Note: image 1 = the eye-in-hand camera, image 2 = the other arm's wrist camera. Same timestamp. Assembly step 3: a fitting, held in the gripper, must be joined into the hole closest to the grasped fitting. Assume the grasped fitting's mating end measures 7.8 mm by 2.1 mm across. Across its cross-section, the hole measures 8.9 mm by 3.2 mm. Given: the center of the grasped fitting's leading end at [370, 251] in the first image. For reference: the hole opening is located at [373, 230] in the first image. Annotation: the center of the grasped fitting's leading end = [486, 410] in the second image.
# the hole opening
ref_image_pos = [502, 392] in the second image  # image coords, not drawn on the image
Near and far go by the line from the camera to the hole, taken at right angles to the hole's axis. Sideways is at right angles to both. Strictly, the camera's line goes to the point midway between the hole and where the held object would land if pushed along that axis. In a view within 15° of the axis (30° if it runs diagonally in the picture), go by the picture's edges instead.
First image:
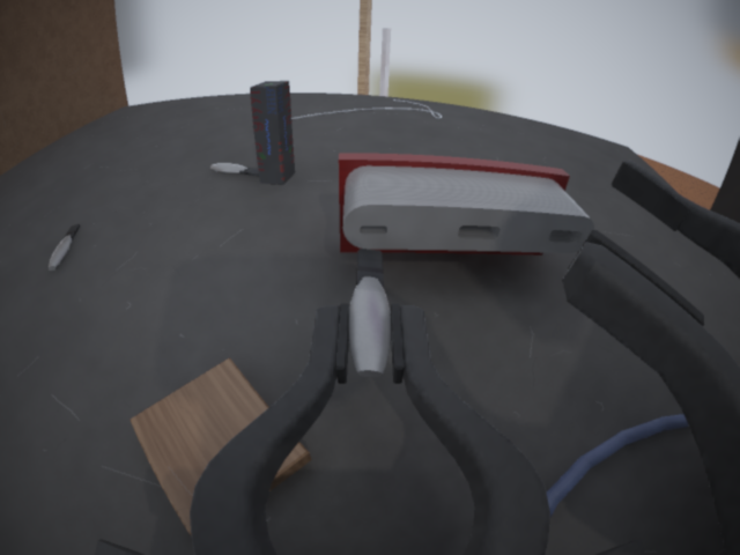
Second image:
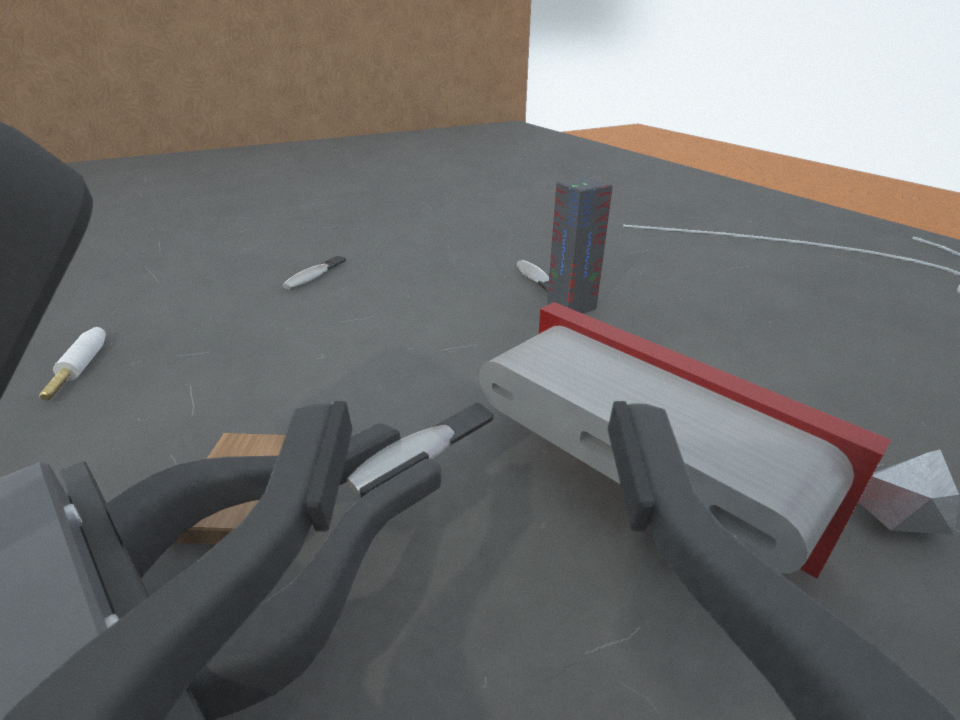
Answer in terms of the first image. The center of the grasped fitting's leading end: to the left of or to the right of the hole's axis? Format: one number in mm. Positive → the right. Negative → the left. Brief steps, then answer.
Tip at [370, 251], hole at [373, 230]
Gap along the axis ≈ 5.7 mm
Pushed straight in, it lands at [369, 241]
Its miss has a component of 5.2 px to the left
Scale that way ≈ 3.0 px/mm
Offset = 5.2 / 3.0 = 1.7 mm
Final answer: -1.7
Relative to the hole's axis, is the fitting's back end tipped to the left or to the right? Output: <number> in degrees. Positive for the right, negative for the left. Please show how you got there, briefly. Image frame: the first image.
Tip at [370, 251]
30 mm back along its center line: [370, 320]
If it were straight, that would be at [373, 320]
The difference has a component of 4.0 px to the left
At about 3.85 px/mm, that's 4.0 / 3.85 = 1.0 mm
Its back end leans asin(1.0 / 30) = 2° that way, so its tip points to the right
Final answer: -2
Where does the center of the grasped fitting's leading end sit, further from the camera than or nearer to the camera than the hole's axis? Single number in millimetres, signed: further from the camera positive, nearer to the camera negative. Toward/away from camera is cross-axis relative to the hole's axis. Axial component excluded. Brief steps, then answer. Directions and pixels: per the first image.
The first image: tip at [370, 251], hole at [373, 230]
The second image: tip at [486, 410], hole at [502, 392]
Let g be the gap along the axis, d the offset away from the first image's camera, and s the offset to the right in the first image
s ≈ -1.7 mm
In the first image it looks 6.9 mm out along the axis: 0.55 g + 0.84 d + 0.01 s = 6.9
In the second image it looks 7.1 mm out along the axis: 0.8 g + 0.4 d - 0.45 s = 7.1
Solving: g = 5.7 mm, d = 4.5 mm
Final answer: 4.5
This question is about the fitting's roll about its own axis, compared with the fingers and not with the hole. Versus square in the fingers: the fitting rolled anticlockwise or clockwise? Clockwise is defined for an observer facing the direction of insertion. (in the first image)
Clockwise
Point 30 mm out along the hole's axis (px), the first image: [378, 292]
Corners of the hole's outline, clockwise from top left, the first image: [360, 225], [387, 226], [387, 234], [360, 233]
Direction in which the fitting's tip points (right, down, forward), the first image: [0.00, -0.65, 0.76]
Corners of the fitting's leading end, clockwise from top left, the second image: [479, 402], [494, 414], [493, 418], [478, 406]
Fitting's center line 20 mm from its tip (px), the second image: [434, 439]
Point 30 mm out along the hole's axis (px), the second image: [426, 437]
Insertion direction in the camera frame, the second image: [0.71, -0.37, 0.60]
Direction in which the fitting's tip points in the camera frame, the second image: [0.73, -0.36, 0.57]
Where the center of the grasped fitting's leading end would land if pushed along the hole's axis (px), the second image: [499, 402]
